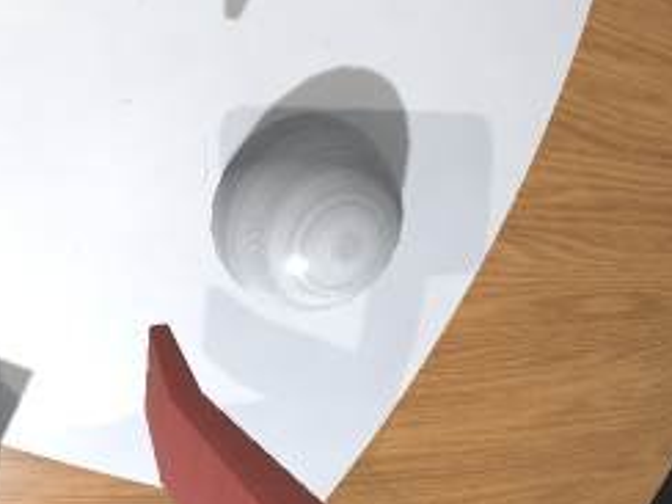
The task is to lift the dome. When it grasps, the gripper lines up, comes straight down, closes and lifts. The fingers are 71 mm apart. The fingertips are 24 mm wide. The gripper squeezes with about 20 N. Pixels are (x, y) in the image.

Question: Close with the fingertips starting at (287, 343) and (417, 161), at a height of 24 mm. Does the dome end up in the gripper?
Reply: No.
